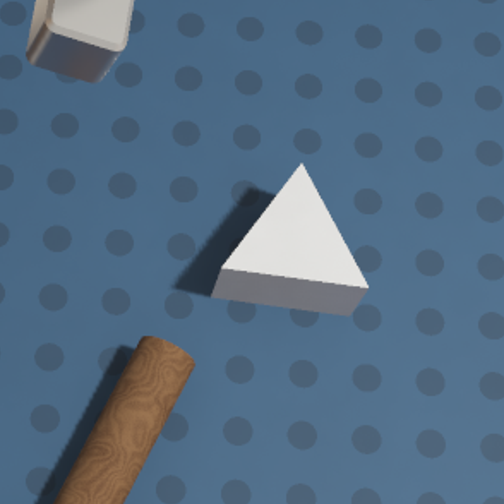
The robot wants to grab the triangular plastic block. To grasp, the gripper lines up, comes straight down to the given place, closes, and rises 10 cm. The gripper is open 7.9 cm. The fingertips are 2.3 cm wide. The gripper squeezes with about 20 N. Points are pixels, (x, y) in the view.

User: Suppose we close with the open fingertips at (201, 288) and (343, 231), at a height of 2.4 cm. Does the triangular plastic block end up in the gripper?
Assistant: Yes
